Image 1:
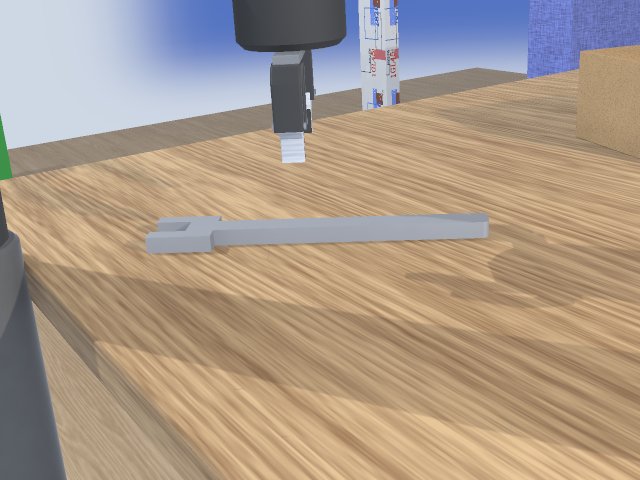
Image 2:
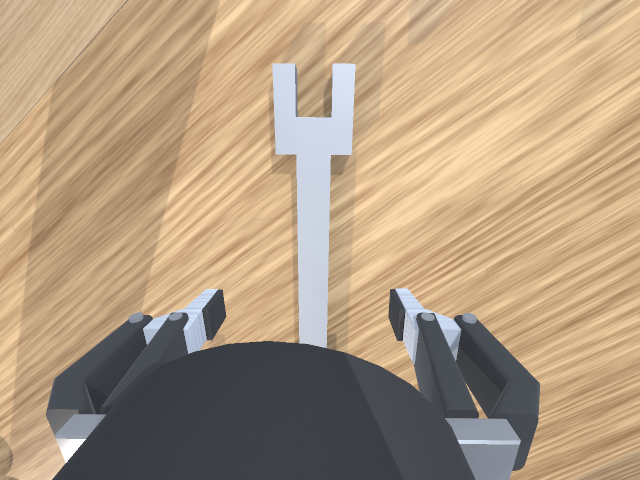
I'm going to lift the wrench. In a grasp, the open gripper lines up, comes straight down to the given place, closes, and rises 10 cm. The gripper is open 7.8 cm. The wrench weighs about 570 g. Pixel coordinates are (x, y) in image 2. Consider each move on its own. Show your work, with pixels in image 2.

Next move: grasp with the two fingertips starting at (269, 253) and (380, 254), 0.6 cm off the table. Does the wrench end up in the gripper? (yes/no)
Way in: clear.
The fingers overlap it by 0.6 cm from their tips.
Width at the pads: 2.0 cm
Once gripped, the pads press on it head-on.
Weight: about 570 g
Center of mass: (313, 252), 0.1 cm horizontally from the middle of where it's gripped
The pads can hold that.
Answer: yes

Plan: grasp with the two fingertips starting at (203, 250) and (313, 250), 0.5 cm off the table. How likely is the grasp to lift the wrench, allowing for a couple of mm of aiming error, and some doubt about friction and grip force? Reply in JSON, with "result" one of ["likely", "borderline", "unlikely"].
Way in: a finger hits the wrench at (313, 264).
Answer: {"result": "unlikely"}

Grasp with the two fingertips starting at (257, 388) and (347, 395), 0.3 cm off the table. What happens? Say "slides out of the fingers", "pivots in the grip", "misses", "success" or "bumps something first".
Way in: clear.
The fingers overlap it by 0.9 cm from their tips.
Width at the pads: 2.0 cm
Once gripped, the pads press on it head-on.
Weight: about 570 g
Center of mass: (313, 252), 13.0 cm horizontally from the middle of where it's gripped
That's more twist than the pads can resist.
Answer: pivots in the grip

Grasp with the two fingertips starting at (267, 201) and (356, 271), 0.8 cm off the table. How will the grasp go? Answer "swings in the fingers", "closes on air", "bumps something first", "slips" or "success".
Way in: clear.
The fingers overlap it by 0.5 cm from their tips.
Width at the pads: 3.8 cm
Once gripped, the pads press on it about 25° from head-on.
Weight: about 570 g
Center of mass: (313, 252), 1.1 cm horizontally from the middle of where it's gripped
That's more twist than the pads can resist.
Answer: swings in the fingers

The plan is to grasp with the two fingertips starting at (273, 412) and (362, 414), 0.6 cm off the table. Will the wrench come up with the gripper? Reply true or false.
Way in: clear.
Between the pads: nothing. They close 0.5 cm to the side of it.
Answer: false

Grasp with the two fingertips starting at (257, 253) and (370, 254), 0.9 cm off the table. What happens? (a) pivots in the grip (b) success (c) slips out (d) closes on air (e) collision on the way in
Way in: clear.
The fingers overlap it by 0.3 cm from their tips.
Width at the pads: 2.0 cm
Once gripped, the pads press on it head-on.
Weight: about 570 g
Center of mass: (313, 252), 0.1 cm horizontally from the middle of where it's gripped
The pads can hold that.
Answer: b

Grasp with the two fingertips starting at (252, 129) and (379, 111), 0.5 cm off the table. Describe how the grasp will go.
Way in: clear.
The fingers overlap it by 0.8 cm from their tips.
Width at the pads: 4.8 cm
Once gripped, the pads press on it about 10° from head-on.
Weight: about 570 g
Center of mass: (313, 252), 8.5 cm horizontally from the middle of where it's gripped
That's more twist than the pads can resist.
Answer: It swings in the fingers, since they grip too far from its center of mass.

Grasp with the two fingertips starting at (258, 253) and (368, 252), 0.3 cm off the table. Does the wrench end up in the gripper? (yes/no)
Way in: clear.
The fingers overlap it by 0.9 cm from their tips.
Width at the pads: 2.0 cm
Once gripped, the pads press on it head-on.
Weight: about 570 g
Center of mass: (313, 252), 0.1 cm horizontally from the middle of where it's gripped
The pads can hold that.
Answer: yes
